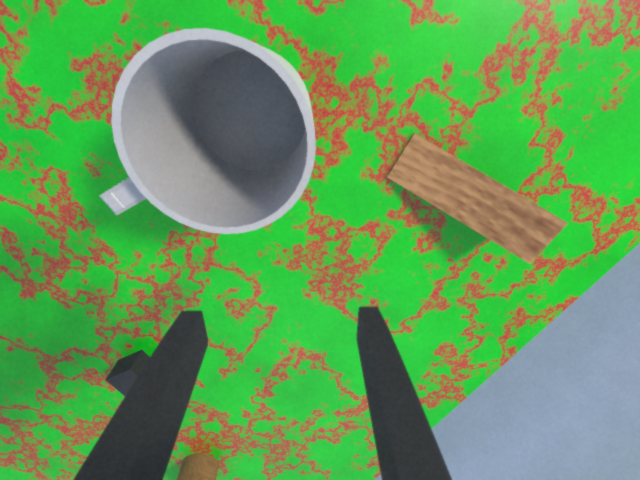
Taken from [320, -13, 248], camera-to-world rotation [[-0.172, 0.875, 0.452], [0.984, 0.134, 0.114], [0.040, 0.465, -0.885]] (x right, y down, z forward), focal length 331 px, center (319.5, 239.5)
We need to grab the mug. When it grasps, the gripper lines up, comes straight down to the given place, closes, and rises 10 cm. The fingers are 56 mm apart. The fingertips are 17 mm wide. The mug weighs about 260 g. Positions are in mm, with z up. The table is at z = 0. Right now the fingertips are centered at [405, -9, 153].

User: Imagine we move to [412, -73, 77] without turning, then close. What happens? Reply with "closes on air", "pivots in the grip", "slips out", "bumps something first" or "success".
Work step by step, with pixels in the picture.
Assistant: Open fingertips: [123, 228] and [224, 227]
Their height above the table: 77 mm
Way in: a finger hits the mug at [225, 233].
Answer: bumps something first

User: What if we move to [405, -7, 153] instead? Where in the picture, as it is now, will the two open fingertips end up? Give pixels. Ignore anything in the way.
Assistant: [209, 326] and [361, 322]

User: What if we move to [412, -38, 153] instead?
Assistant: [122, 331] and [276, 327]

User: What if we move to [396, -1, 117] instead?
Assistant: [243, 256] and [366, 254]

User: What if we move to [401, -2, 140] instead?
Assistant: [231, 296] and [371, 293]

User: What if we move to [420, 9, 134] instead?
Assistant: [258, 325] and [383, 322]

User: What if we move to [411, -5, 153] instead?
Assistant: [216, 338] and [364, 334]

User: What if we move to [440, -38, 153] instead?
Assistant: [130, 383] and [269, 379]

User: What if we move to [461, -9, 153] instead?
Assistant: [203, 421] and [329, 416]
